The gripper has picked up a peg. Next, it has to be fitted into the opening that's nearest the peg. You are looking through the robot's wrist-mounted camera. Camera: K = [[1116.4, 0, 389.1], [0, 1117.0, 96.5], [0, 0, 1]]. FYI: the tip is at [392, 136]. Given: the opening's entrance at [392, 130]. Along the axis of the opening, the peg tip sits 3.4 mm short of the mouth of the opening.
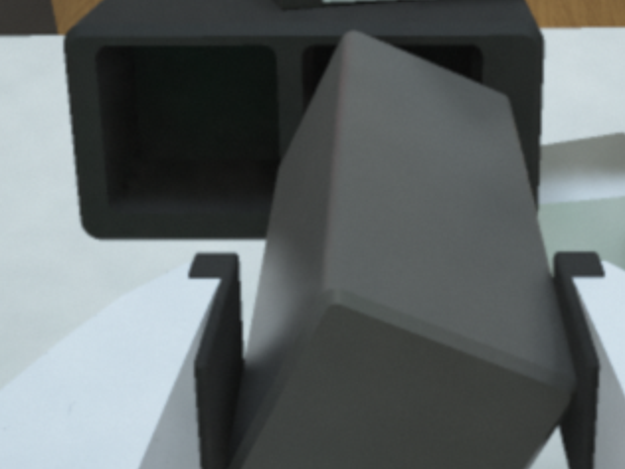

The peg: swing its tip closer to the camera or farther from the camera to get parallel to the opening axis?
Farther
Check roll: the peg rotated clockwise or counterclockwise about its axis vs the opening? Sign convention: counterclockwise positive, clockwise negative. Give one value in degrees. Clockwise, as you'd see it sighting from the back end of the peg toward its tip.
-25
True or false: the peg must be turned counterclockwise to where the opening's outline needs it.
True
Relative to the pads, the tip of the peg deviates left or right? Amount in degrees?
0 degrees
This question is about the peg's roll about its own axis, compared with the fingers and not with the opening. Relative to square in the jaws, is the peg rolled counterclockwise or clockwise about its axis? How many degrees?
Clockwise, 25 degrees
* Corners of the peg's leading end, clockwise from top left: [350, 32], [504, 99], [430, 231], [283, 171]
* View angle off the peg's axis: 26 degrees
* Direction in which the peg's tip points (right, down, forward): [0.00, -0.41, 0.91]
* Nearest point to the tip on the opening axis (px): [392, 136]
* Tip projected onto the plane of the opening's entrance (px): [392, 129]
